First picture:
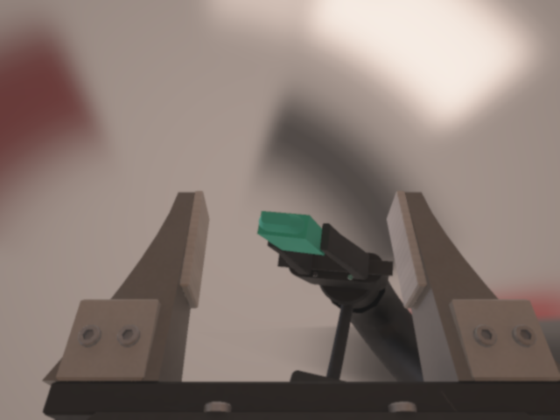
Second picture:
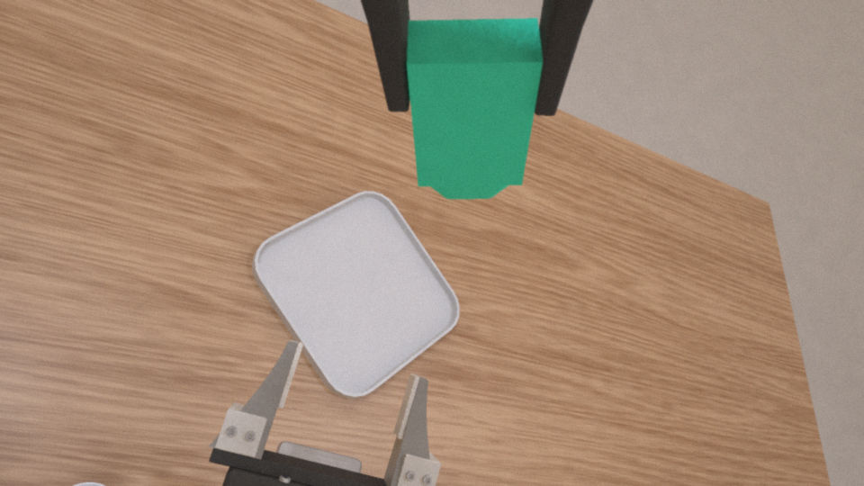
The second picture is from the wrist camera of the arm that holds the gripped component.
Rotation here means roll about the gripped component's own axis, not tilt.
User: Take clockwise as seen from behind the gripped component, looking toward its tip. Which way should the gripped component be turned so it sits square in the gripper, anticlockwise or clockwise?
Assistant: clockwise
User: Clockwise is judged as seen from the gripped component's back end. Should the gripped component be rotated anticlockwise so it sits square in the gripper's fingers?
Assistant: no
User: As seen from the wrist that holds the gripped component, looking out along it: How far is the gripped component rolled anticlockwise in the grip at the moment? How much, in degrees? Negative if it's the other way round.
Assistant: 3
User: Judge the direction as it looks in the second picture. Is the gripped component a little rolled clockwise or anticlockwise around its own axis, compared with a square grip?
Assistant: anticlockwise
